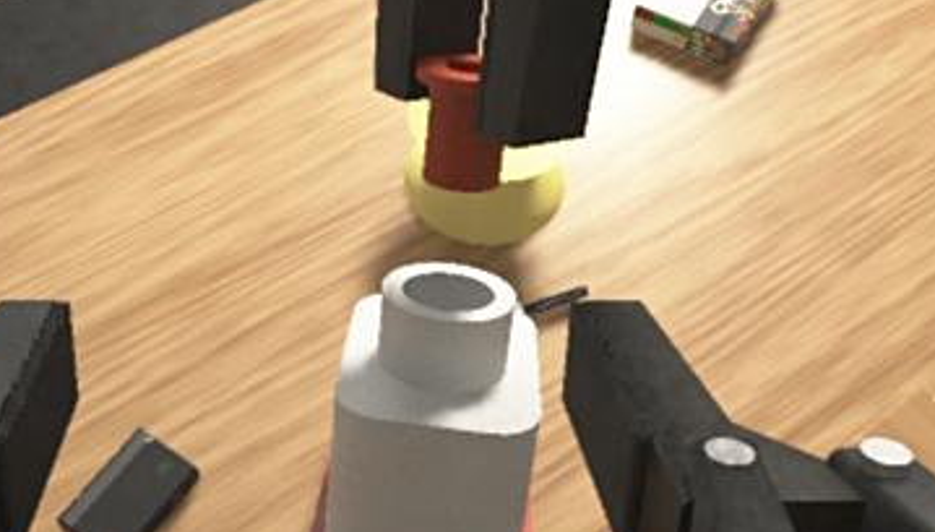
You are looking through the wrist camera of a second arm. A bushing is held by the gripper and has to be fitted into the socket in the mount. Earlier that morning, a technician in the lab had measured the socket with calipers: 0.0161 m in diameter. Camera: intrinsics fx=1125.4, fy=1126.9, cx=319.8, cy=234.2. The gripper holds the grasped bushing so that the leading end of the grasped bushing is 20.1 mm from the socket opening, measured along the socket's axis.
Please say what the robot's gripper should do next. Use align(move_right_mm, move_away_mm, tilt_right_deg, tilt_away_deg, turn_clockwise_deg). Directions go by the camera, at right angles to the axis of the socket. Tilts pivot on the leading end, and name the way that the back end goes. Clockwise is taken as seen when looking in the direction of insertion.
align(0.0, -0.4, 0, 0, 0)
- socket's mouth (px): (448, 291)
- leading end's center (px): (461, 179)
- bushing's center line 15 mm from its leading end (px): (470, 90)
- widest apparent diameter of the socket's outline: 95 px
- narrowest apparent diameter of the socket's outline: 39 px
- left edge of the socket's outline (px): (401, 285)
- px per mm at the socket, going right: 5.9
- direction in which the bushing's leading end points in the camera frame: [-0.05, 0.92, 0.38]
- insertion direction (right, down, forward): [-0.06, 0.92, 0.38]
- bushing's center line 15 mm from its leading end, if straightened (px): (470, 90)
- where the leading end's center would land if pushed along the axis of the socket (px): (448, 290)
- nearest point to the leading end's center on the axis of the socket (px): (460, 180)
